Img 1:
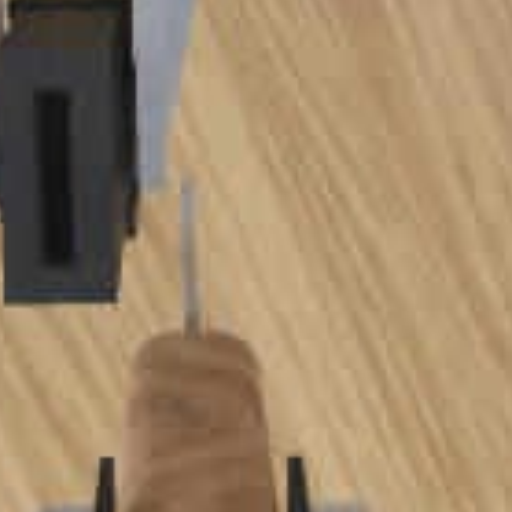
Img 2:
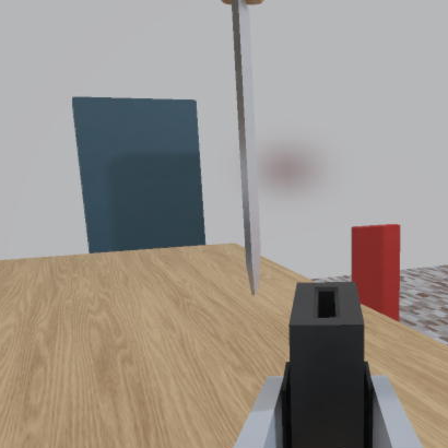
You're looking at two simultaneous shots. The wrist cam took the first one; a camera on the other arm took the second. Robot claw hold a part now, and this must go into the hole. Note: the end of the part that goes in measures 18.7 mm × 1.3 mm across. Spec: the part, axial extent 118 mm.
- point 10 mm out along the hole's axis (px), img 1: (50, 199)
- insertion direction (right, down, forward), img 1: [0.03, -0.27, 0.96]
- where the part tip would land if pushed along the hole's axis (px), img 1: (188, 242)
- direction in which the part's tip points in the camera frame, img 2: [0.01, 0.96, 0.28]
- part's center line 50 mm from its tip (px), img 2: (243, 44)
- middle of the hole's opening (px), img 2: (326, 300)
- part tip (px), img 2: (255, 289)
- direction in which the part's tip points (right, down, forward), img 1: [0.02, -0.26, 0.97]
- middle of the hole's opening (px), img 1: (56, 179)
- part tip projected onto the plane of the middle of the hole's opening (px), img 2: (255, 291)
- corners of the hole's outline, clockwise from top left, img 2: (318, 287), (334, 287), (336, 316), (316, 316)
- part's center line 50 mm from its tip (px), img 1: (193, 370)
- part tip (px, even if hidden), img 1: (188, 243)

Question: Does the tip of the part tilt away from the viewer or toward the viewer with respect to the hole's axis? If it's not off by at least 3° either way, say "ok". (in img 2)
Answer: ok

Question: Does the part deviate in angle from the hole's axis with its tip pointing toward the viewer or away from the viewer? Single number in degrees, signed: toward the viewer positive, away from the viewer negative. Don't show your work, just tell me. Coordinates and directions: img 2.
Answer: -1
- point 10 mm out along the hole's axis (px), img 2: (326, 253)

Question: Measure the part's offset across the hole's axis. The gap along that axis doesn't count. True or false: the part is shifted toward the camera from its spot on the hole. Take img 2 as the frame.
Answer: False
